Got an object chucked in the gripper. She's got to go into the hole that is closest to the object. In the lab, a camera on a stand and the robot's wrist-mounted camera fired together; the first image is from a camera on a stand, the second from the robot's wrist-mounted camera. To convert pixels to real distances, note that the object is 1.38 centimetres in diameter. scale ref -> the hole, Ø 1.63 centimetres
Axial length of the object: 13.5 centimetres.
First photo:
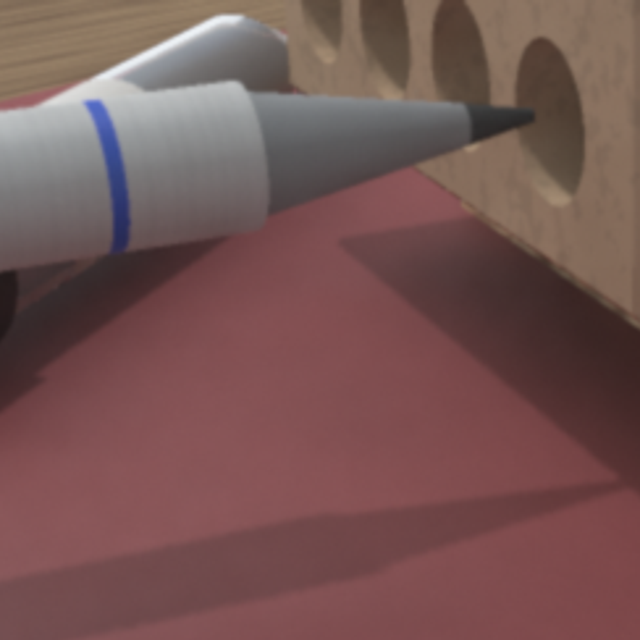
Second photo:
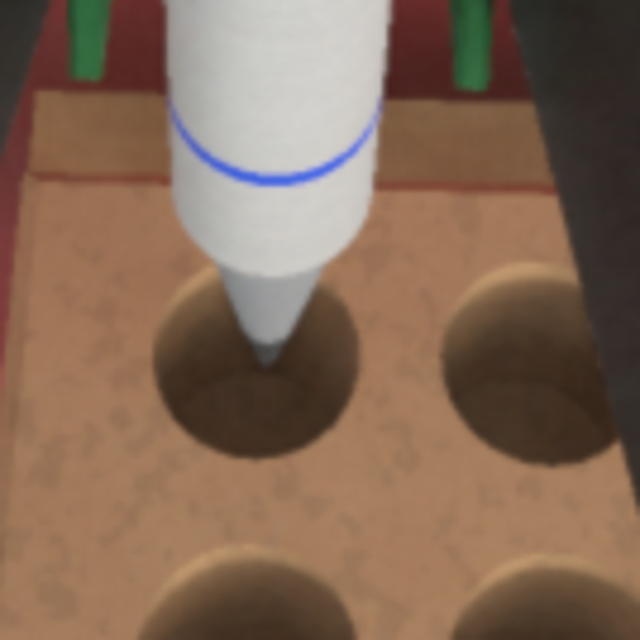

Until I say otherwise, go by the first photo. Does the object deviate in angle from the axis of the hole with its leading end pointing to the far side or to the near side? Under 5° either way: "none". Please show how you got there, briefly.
If it were straight, the object would be seen about 67° from end-on
It's seen about 67° from end-on
Its rear end leans 67 - 67 = 0°
Final answer: none
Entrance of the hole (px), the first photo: [548, 122]
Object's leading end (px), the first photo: [532, 115]
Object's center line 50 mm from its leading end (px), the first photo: [27, 187]
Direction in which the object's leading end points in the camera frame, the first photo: [0.92, -0.21, 0.32]
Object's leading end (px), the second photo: [266, 356]
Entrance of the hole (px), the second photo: [256, 354]
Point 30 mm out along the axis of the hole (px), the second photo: [259, 173]
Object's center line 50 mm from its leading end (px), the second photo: [277, 26]
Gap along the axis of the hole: 1.4 mm
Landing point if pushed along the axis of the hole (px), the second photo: [266, 363]
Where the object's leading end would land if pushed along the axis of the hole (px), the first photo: [545, 113]
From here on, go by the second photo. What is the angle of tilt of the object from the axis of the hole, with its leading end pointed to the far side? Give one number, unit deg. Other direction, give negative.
0
